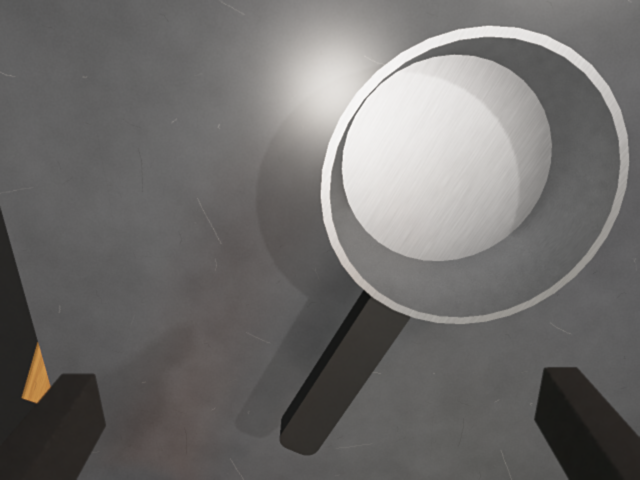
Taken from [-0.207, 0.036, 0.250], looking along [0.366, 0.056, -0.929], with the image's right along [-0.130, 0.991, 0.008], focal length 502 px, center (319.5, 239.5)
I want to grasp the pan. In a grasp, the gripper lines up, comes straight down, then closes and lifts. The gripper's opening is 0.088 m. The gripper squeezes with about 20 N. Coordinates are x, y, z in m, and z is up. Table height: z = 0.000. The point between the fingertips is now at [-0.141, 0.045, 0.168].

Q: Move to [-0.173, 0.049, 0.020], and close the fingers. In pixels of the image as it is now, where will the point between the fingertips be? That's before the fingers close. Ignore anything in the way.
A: [335, 125]

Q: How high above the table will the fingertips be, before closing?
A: 0.020 m

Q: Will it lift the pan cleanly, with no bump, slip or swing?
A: No

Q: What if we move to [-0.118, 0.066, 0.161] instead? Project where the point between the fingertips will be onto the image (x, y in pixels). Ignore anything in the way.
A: [394, 467]

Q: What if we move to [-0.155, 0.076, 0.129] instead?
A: [438, 270]
